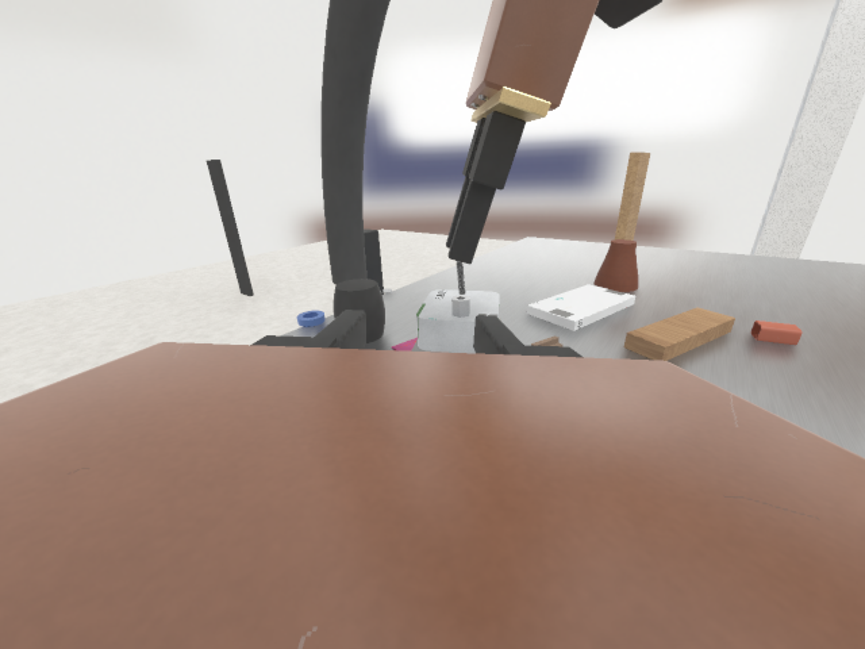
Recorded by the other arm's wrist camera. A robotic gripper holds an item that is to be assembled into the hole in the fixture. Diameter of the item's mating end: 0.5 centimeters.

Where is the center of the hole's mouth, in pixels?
(460, 297)

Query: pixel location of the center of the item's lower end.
(462, 293)

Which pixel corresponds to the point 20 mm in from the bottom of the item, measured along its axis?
(459, 266)

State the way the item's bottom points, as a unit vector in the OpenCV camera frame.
[0.13, 0.89, 0.44]

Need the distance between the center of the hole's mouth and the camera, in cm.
26.1 cm

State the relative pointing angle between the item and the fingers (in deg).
23°

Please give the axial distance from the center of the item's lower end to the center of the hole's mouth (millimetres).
5.6 mm

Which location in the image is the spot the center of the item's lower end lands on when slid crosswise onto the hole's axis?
(461, 290)

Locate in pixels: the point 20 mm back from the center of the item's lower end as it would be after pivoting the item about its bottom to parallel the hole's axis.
(462, 266)

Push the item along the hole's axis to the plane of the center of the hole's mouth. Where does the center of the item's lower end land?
(462, 301)

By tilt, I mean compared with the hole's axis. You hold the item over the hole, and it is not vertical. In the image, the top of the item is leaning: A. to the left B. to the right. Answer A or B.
A

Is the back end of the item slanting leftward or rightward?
It slants leftward.

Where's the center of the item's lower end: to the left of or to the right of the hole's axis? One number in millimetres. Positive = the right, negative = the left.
1.0

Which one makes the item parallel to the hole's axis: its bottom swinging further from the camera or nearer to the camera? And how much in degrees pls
Can't tell exactly from this view: probably between 29° nearer and 2° further. A closer look or another angle would help.

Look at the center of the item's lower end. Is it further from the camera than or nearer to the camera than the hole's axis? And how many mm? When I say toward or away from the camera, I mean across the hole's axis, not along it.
Unclear from this view: somewhere between 13.0 mm nearer and 0.0 mm. I'd look again from closer, or from another side.
